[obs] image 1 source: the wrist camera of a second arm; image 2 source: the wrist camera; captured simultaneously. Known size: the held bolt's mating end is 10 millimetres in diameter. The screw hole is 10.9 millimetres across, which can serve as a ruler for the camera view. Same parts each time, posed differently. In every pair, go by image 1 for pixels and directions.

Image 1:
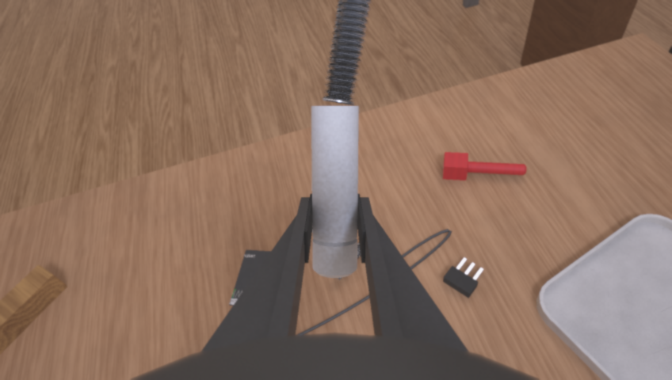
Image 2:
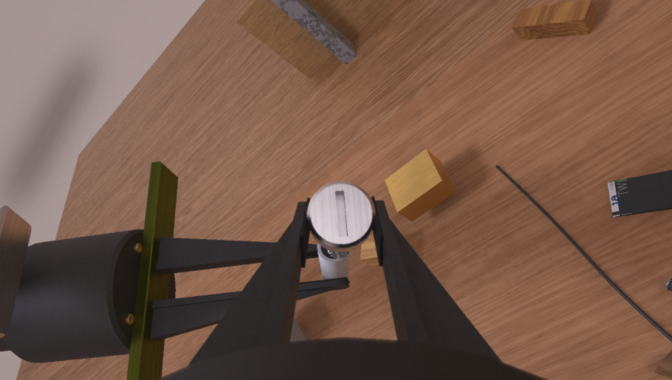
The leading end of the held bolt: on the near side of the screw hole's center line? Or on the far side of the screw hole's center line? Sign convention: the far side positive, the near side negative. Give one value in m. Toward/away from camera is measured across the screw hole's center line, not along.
+0.0021

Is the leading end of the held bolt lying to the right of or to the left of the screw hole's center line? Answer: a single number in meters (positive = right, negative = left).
+0.0009

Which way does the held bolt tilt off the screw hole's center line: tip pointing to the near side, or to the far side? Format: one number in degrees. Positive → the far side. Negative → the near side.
-1

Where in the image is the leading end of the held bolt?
[338, 102]

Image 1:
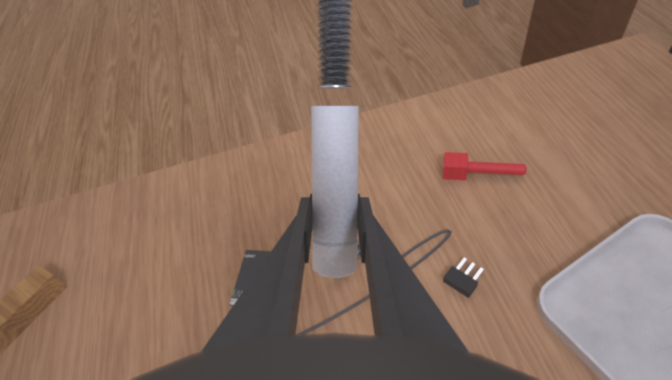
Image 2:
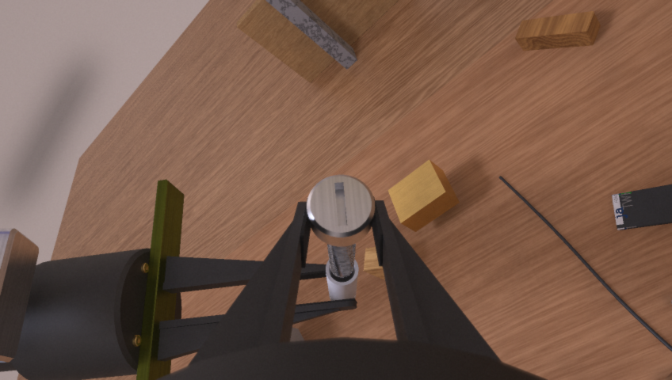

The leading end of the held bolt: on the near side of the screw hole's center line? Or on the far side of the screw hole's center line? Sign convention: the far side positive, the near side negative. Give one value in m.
0.0000

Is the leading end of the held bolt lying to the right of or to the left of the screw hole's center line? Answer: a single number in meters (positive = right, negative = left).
0.0000

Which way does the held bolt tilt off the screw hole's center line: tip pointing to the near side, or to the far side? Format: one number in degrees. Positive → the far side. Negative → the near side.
0

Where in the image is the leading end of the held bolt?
[334, 88]

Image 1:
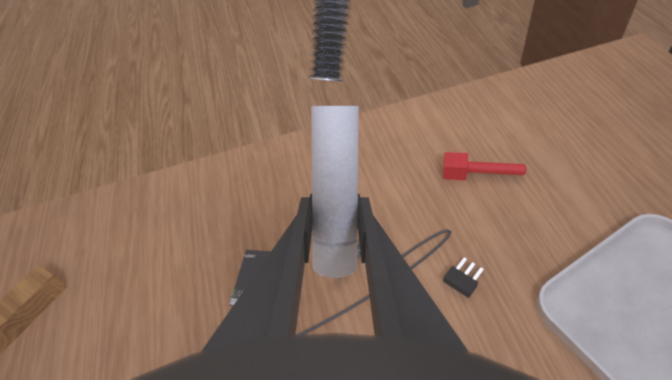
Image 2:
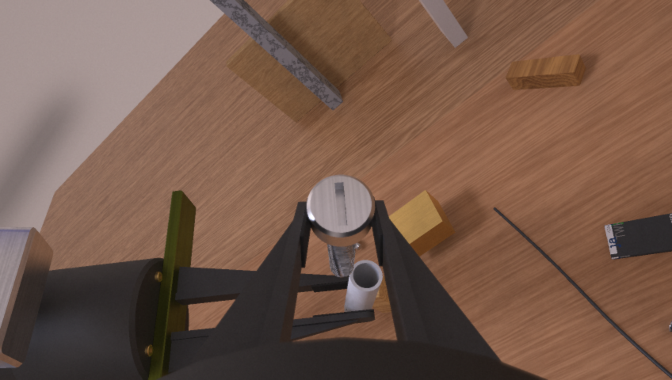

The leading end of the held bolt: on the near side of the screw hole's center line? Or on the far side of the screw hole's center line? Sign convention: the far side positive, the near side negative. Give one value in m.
-0.0101

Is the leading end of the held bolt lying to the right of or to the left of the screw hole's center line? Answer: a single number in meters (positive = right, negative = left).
-0.0025

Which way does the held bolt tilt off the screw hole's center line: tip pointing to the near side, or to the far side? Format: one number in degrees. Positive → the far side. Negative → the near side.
+3

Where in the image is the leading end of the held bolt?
[325, 81]

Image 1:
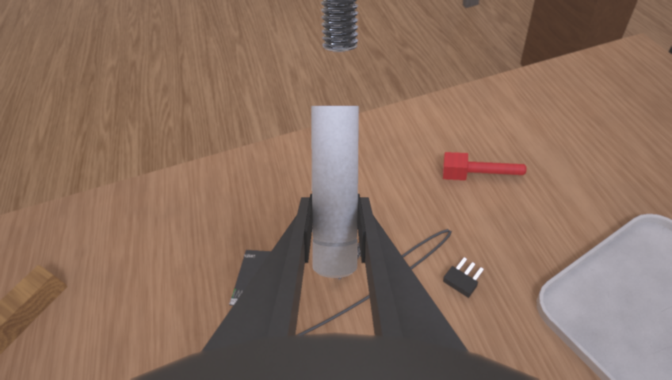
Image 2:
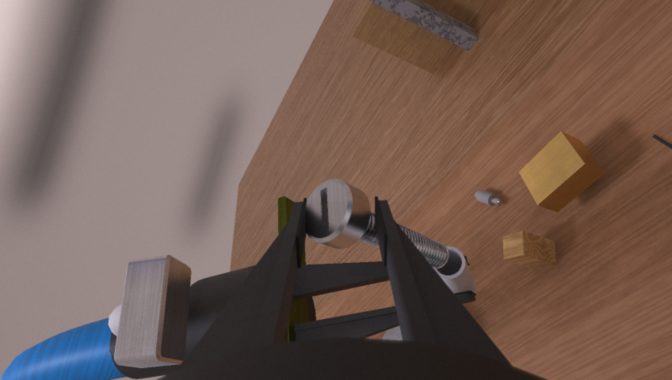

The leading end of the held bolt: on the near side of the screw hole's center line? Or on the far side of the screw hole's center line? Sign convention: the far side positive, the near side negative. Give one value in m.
-0.0018

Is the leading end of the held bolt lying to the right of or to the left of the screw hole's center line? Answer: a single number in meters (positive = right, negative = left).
+0.0014

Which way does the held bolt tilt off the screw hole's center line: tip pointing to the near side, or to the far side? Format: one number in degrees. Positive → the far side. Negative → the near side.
+21

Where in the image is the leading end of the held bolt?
[340, 47]
